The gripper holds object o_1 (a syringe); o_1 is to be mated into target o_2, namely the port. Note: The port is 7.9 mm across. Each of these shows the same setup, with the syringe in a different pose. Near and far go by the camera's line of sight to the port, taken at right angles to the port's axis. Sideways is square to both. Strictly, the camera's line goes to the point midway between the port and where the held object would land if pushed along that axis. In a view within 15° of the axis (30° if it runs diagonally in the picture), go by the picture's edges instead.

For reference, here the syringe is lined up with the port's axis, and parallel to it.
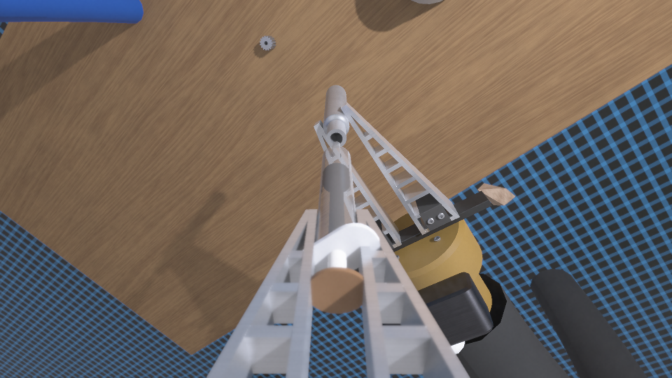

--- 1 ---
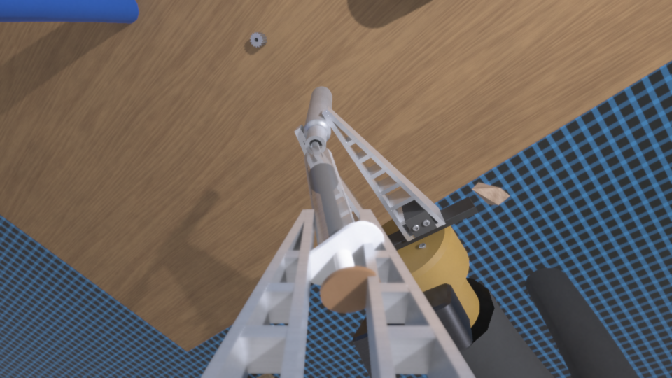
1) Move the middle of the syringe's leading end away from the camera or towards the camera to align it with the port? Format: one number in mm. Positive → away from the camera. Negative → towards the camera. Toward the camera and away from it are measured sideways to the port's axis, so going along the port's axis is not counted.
1.1

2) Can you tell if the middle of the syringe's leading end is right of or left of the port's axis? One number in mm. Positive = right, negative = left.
-0.3

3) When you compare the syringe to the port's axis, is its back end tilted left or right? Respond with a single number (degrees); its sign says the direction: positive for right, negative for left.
9
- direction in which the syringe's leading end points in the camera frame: [-0.15, -0.51, 0.85]

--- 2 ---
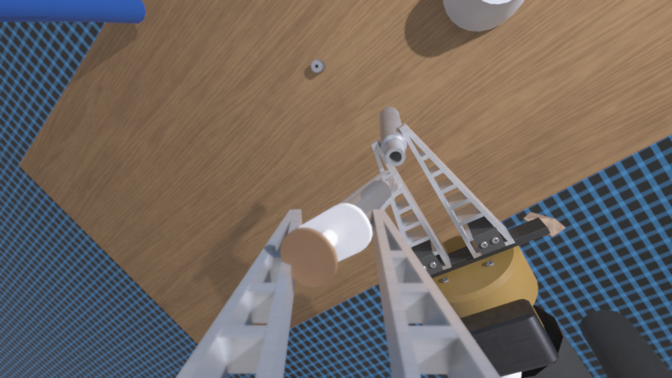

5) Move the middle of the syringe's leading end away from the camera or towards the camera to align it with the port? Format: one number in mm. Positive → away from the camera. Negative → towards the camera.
-5.1

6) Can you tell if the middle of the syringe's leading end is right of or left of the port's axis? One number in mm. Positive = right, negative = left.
-1.4

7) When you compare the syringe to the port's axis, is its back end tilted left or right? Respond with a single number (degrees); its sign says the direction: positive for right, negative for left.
-15
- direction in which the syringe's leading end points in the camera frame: [0.41, -0.25, 0.88]

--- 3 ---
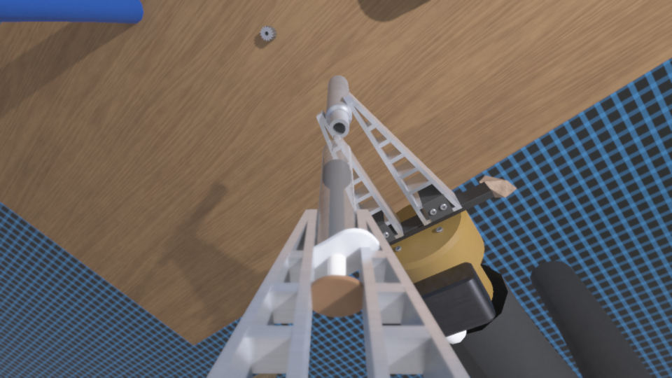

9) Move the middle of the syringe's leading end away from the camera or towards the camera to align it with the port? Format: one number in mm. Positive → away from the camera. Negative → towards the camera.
-0.6

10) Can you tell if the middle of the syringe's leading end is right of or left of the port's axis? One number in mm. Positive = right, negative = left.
-1.5

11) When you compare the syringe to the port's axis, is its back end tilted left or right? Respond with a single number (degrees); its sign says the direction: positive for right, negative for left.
0
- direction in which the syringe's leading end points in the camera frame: [0.01, -0.57, 0.82]

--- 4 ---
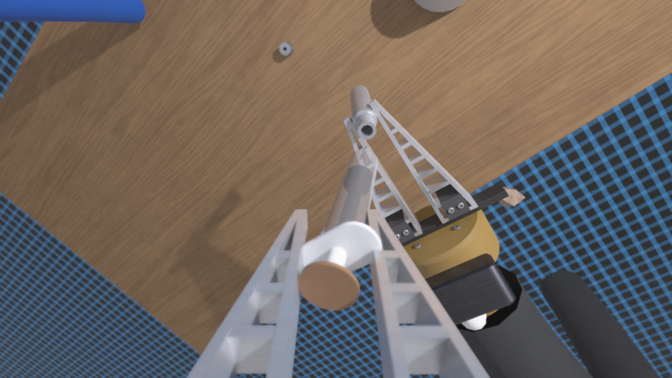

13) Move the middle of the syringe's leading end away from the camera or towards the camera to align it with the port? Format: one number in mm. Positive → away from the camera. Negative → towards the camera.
-0.1

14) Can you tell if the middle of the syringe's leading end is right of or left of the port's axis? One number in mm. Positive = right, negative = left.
-1.9

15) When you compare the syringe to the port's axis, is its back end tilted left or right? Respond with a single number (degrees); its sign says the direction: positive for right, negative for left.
-10
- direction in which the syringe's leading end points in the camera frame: [0.20, -0.48, 0.85]

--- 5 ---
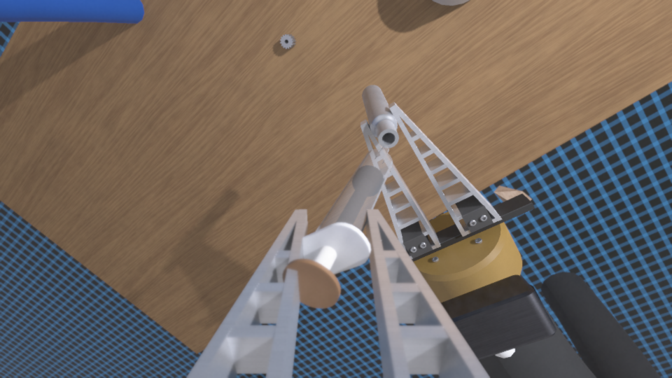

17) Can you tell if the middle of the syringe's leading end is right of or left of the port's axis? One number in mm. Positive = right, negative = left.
-3.6

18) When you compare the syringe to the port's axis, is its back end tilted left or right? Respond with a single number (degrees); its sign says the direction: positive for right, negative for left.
-18
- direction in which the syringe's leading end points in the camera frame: [0.34, -0.47, 0.81]

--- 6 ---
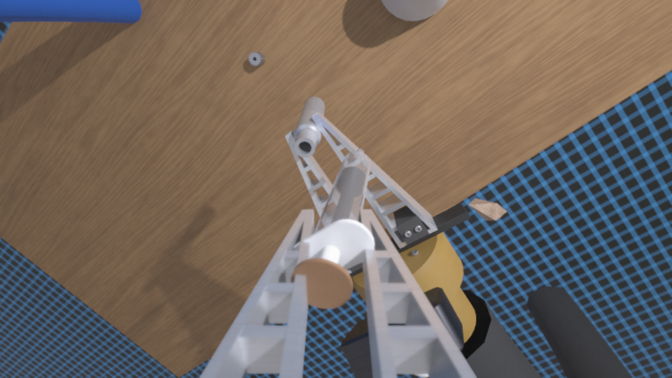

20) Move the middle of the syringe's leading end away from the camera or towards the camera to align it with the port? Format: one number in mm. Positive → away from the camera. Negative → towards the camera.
-0.9

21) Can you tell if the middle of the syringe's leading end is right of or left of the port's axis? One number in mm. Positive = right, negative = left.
32.6

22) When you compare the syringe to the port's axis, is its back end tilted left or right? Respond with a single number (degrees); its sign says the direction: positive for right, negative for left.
-10
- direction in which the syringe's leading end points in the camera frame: [0.18, -0.46, 0.87]

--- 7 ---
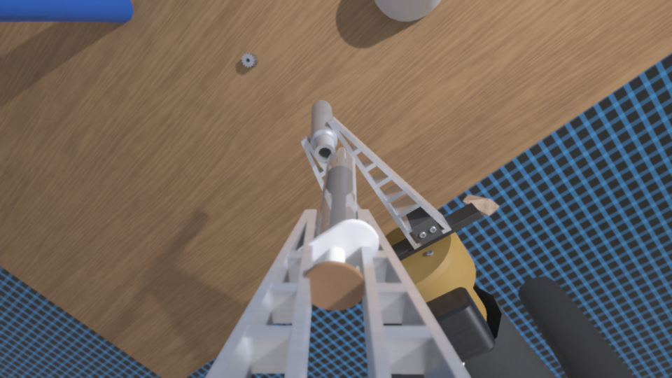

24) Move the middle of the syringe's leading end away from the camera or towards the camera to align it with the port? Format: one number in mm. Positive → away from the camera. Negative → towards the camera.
0.8

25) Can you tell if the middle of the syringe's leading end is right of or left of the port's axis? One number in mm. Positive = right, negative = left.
10.1

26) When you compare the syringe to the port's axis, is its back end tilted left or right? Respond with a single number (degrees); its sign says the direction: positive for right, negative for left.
-6
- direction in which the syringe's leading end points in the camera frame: [0.05, -0.47, 0.88]
